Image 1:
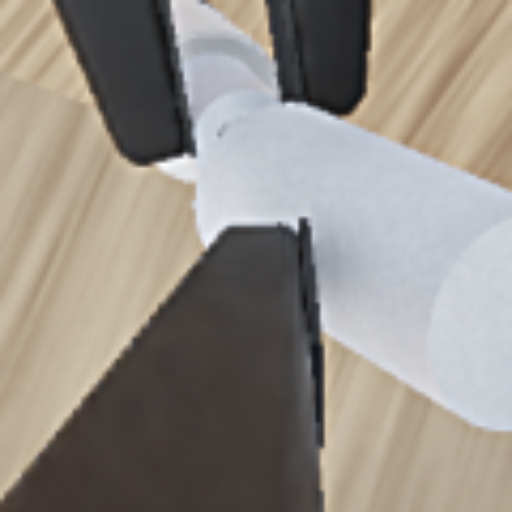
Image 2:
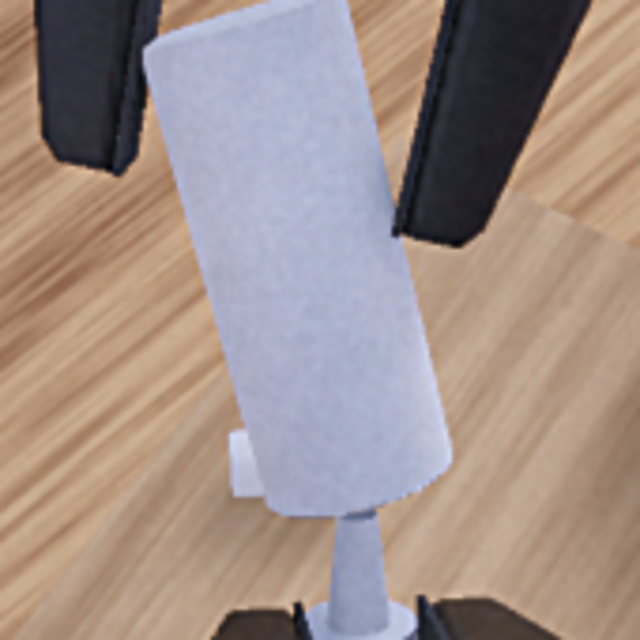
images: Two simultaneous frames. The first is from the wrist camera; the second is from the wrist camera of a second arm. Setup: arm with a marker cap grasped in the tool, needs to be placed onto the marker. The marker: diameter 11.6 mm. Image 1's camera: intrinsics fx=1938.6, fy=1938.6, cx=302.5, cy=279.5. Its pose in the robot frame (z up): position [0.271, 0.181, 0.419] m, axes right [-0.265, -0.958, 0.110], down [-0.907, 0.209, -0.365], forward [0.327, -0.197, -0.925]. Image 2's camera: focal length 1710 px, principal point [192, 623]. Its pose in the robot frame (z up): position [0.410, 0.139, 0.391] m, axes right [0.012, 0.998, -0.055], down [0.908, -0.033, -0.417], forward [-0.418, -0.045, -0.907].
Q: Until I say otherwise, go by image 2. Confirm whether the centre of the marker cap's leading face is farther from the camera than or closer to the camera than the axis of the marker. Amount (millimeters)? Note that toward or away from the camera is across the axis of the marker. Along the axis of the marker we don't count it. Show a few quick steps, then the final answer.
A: Image 2: leading end at [359, 479], marker at [357, 513]
Image 1: leading end at [277, 193], marker at [271, 169]
Let g be the gap along the axis, d the offset away from image 2's camera, and s the offset to the right in image 2
s ≈ 0.2 mm
In image 2 it looks 3.0 mm out along the axis: 0.93 g + 0.38 d = 3.0
In image 1 it looks -1.1 mm across the axis (right is positive): -0.61 d - 0.79 s = -1.1
Solving: g = 2.6 mm, d = 1.5 mm
So: 1.5 mm farther
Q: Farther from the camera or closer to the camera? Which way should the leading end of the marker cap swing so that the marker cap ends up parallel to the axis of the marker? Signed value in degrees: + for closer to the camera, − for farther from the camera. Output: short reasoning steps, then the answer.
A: If it were straight, the marker cap would be seen about 69° from end-on
It's seen about 71° from end-on
Its back end leans 71 - 69 = 2° farther from the camera, so its leading end points closer to the camera
So: -2
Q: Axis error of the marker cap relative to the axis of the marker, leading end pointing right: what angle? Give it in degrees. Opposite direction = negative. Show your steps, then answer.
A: Leading end at [359, 479]
30 mm back along its center line: [271, 140]
If it were straight, that would be at [356, 128]
The difference has a component of 85.0 px left
At about 12.45 px/mm, that's 85.0 / 12.45 = 6.8 mm
Its back end leans asin(6.8 / 30) = 13° that way, so its leading end points right
So: 13
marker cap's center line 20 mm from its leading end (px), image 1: [389, 251]
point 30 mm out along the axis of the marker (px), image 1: [363, 263]
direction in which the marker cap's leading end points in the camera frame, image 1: [-0.47, -0.28, 0.84]
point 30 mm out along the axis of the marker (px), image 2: [354, 165]
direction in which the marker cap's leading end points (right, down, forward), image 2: [0.27, 0.88, 0.38]
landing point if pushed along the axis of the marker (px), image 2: [359, 506]
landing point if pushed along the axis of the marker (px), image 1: [270, 186]
